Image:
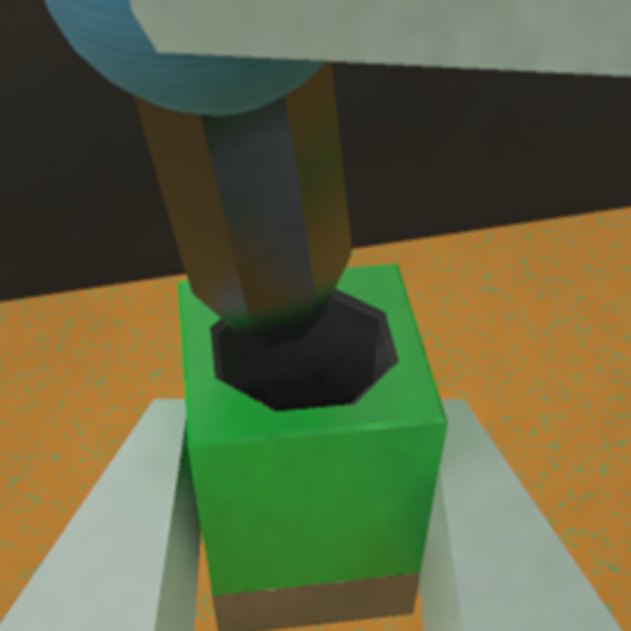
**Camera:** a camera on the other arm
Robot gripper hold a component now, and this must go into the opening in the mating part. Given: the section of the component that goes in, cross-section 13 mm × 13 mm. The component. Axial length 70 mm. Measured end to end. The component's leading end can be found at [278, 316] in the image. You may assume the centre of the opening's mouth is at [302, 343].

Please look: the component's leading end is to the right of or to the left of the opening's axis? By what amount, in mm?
left, 2.1 mm

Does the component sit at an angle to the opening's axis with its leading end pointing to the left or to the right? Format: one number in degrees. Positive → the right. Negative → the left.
+7

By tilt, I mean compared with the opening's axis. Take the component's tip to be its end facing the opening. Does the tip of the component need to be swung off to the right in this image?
No.

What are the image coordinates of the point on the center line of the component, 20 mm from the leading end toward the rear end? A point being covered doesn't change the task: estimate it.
[232, 88]

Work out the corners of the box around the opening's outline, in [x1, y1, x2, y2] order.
[217, 289, 389, 405]

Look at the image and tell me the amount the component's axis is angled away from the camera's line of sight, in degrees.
50 degrees

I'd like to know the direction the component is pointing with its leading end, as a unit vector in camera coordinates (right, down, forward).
[0.13, 0.60, 0.79]

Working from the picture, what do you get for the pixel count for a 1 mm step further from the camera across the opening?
7.5

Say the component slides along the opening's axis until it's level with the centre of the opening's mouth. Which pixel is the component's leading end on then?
[279, 346]

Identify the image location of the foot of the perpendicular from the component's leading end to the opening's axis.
[302, 313]
